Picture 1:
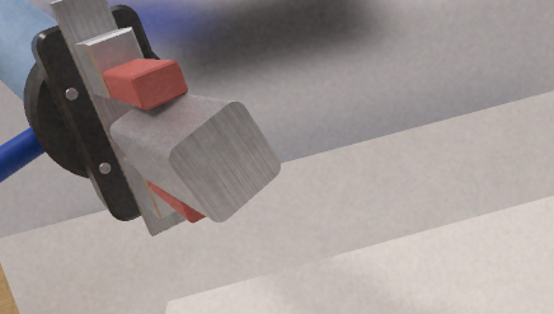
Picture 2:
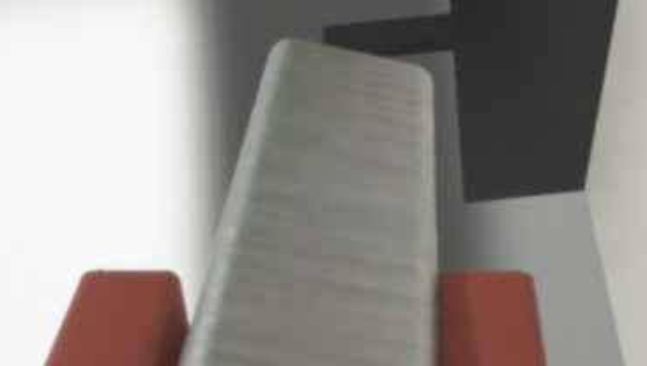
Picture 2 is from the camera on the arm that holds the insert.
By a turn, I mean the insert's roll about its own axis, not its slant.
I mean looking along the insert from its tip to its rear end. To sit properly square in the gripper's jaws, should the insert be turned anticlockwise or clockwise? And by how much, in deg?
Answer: 14.2° clockwise
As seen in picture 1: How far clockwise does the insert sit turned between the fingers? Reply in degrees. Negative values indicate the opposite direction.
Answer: -14.2
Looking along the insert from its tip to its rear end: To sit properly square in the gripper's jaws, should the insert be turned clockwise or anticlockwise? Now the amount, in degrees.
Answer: 14.2° clockwise
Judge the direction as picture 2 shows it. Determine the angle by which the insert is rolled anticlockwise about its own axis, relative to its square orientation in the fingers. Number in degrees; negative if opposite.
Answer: -14.2
